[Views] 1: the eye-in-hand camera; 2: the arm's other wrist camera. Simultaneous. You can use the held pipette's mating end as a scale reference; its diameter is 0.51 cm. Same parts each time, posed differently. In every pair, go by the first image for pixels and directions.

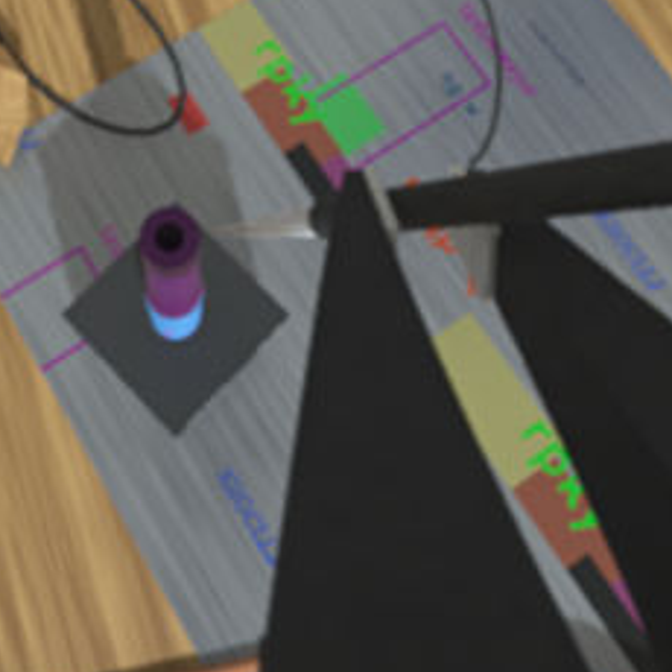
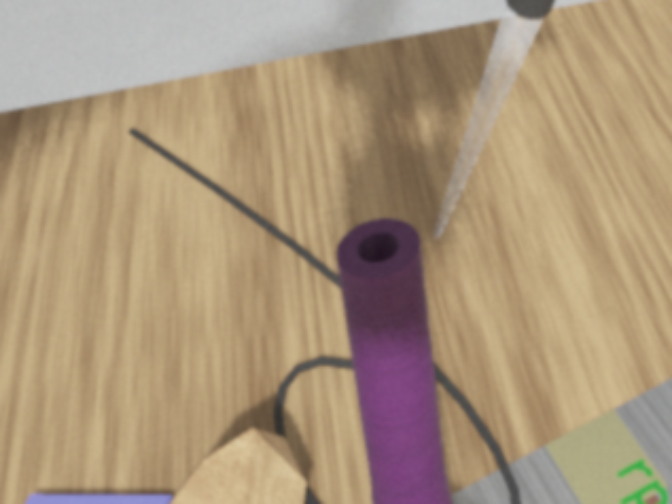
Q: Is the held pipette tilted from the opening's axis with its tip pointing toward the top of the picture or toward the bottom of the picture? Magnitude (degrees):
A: 7 degrees up
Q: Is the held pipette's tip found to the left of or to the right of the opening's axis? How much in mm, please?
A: 8.8 mm right
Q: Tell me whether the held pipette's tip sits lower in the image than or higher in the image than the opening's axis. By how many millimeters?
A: 0.3 mm higher
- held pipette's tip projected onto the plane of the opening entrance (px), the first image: (213, 235)
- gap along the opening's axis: 1.9 mm

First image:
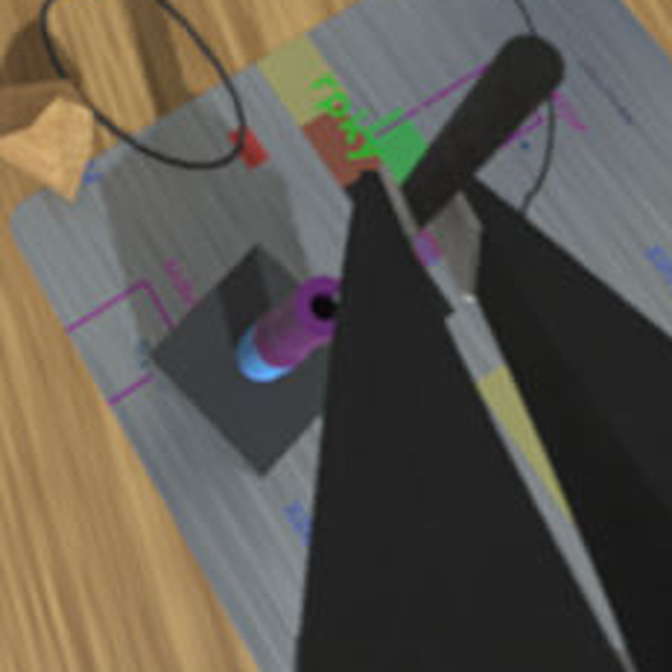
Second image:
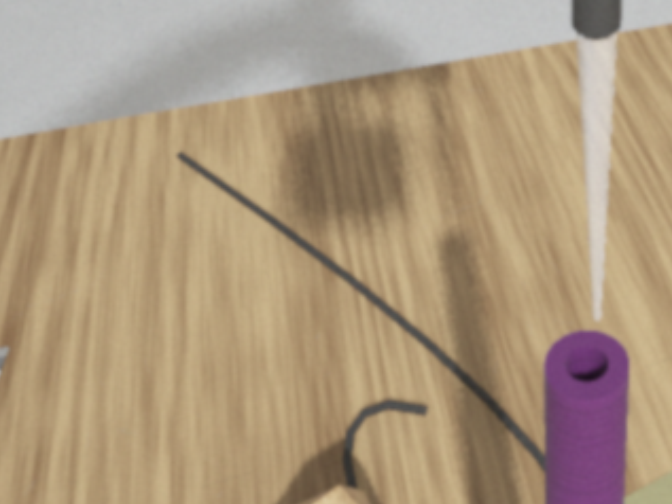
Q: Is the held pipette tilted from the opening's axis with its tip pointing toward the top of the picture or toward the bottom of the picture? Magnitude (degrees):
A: 3 degrees down
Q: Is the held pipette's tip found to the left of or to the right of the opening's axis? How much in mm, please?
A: 1.3 mm right
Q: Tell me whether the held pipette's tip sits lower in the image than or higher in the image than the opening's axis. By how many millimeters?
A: 0.7 mm higher
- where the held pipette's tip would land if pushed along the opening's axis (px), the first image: (330, 302)
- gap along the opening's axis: 8.4 mm
